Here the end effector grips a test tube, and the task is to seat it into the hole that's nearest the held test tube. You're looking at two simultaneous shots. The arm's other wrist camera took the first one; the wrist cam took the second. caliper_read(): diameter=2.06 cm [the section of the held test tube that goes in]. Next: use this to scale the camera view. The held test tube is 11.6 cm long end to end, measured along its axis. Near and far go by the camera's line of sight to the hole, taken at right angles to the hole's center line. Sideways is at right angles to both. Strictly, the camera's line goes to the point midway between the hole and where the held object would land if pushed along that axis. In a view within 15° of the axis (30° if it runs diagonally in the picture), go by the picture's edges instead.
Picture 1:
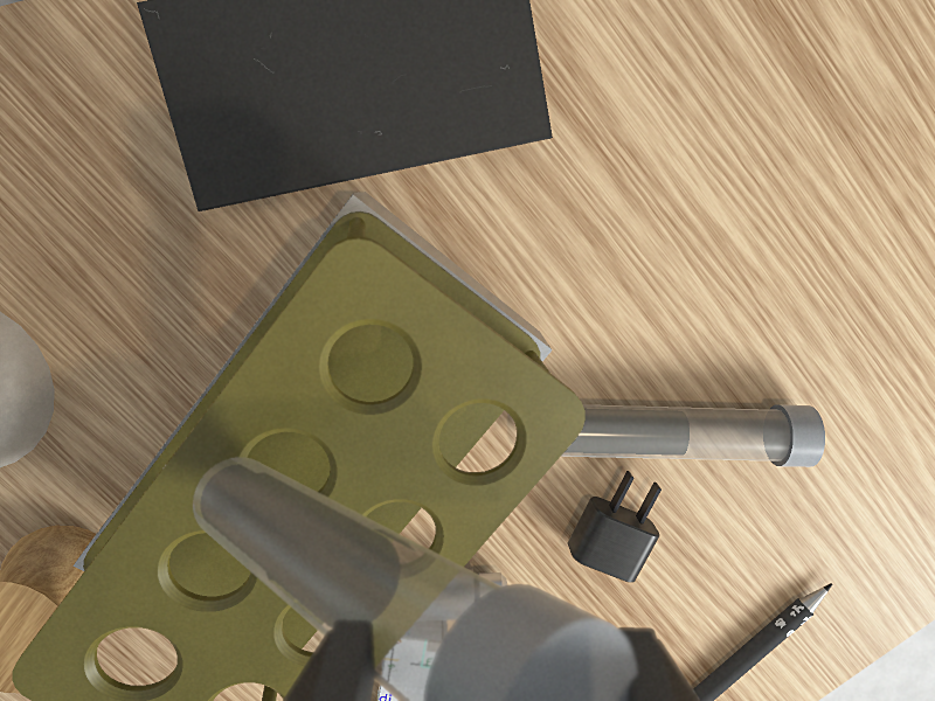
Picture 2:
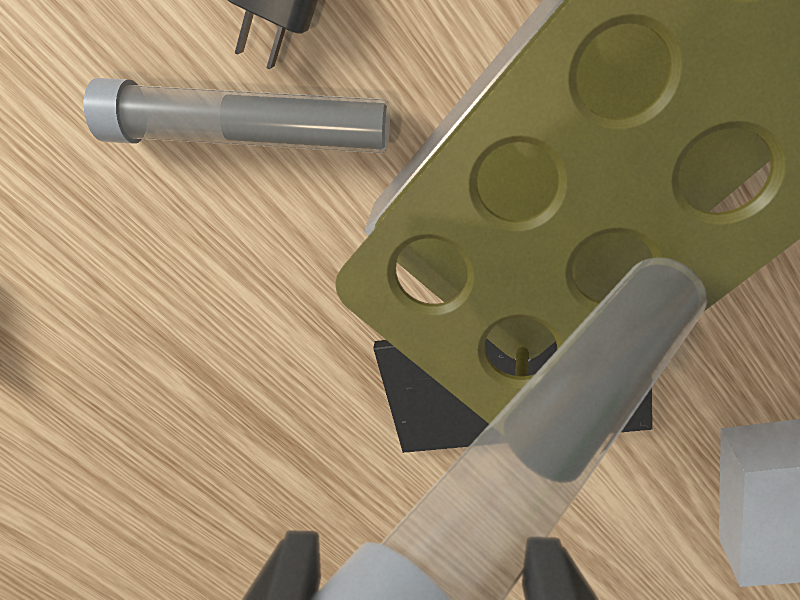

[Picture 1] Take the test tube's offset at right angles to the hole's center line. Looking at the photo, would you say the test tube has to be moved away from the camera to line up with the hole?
No
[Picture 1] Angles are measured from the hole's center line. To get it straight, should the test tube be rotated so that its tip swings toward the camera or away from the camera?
Toward the camera
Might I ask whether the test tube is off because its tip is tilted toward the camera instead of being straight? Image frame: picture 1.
No
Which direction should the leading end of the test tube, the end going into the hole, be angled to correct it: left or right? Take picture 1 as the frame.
right
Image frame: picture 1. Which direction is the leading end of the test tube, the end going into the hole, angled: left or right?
left
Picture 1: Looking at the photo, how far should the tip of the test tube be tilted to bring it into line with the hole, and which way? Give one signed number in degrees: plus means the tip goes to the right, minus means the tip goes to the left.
24°
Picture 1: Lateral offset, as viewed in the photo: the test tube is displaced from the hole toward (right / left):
Left
